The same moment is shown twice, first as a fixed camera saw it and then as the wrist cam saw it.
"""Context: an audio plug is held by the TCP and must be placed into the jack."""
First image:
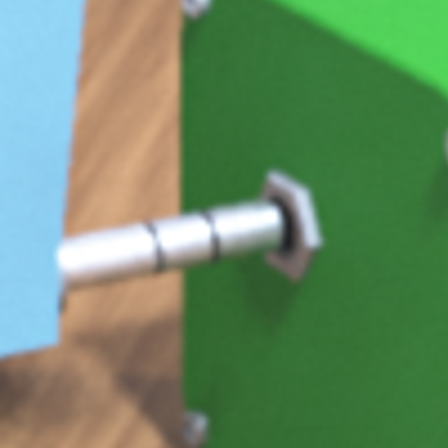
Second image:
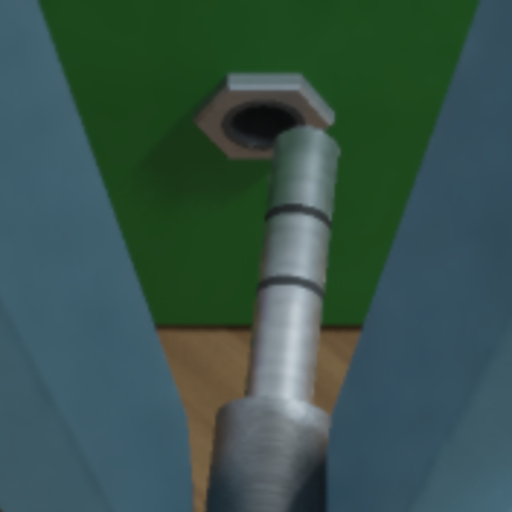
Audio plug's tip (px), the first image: x=275, y=224
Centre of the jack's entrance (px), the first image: x=281, y=228
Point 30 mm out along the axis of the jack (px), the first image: x=69, y=272
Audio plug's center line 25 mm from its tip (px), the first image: x=88, y=261
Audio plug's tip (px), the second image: x=306, y=139
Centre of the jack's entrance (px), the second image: x=263, y=125
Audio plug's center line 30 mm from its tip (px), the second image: x=275, y=423
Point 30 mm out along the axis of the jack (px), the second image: x=263, y=399
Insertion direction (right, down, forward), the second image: [0.00, -0.95, 0.32]
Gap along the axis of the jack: 3 mm
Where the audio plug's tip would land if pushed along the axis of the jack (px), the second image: x=306, y=109
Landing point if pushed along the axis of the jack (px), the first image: x=298, y=219
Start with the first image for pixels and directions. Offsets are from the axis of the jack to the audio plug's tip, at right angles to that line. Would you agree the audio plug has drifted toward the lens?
Yes
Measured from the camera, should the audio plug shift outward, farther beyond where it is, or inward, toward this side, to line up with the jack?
Outward
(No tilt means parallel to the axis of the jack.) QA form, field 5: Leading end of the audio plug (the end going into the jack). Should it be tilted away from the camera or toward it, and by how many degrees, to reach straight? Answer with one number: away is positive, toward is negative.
6°
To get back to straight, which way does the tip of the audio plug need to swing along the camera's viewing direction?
Away from the camera
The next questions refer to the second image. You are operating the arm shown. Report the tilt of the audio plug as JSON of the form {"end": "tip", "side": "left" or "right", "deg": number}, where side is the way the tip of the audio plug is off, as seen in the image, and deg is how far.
{"end": "tip", "side": "right", "deg": 6}
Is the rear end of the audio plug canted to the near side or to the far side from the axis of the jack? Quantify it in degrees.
Far side, 2°
